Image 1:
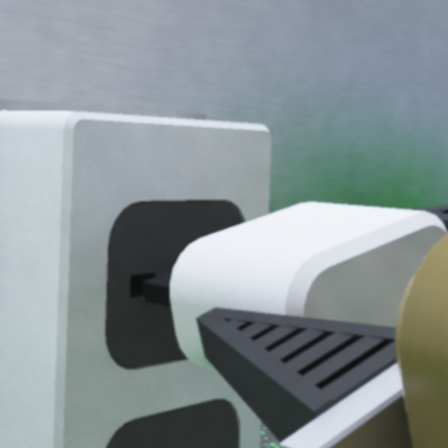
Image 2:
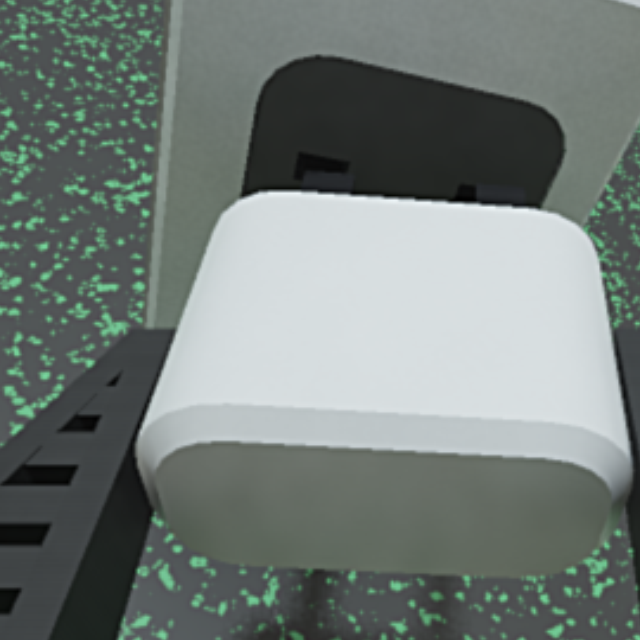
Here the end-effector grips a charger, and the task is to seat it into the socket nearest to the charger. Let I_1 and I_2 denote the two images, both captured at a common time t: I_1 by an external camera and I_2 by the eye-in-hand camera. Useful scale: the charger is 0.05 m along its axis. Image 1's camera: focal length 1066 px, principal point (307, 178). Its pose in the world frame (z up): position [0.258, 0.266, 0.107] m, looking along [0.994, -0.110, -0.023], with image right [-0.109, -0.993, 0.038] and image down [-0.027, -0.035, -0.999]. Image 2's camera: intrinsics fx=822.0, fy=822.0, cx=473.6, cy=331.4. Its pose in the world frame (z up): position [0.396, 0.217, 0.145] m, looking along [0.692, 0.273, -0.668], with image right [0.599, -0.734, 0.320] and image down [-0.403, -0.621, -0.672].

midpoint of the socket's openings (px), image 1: (181, 280)
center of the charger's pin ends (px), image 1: (198, 270)
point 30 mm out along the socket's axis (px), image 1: (299, 297)
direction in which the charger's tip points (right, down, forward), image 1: [-0.71, -0.04, 0.70]
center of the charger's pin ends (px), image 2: (415, 189)
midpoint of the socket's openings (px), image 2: (401, 185)
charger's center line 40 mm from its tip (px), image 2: (394, 429)
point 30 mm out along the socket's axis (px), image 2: (422, 350)
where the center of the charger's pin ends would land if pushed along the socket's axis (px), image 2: (412, 173)
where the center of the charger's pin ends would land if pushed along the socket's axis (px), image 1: (184, 269)

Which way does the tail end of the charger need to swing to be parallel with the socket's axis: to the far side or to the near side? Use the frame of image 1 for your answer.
far side

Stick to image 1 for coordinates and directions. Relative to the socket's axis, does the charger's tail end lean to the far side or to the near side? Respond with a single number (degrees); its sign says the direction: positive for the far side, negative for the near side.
-8

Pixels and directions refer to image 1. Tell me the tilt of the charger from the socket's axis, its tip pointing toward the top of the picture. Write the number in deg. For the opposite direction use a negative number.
1

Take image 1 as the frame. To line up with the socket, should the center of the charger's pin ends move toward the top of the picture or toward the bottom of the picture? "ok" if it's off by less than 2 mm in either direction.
down

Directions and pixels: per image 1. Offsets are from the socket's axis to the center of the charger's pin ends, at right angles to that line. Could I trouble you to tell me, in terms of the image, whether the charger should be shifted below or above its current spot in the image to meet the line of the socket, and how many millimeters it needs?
Below, 2 mm

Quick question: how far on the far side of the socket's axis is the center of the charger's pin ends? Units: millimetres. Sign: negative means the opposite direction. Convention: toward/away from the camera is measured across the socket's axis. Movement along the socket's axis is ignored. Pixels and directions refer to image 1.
1

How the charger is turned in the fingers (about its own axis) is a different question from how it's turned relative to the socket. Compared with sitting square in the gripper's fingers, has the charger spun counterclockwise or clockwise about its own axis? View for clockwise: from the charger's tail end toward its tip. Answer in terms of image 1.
clockwise

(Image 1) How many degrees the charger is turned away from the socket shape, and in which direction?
14° counterclockwise

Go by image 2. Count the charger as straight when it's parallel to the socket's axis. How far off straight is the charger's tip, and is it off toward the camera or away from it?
3°, away from the camera

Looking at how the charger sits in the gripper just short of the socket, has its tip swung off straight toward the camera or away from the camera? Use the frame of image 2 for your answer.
Its tip has swung 3° away from the camera.
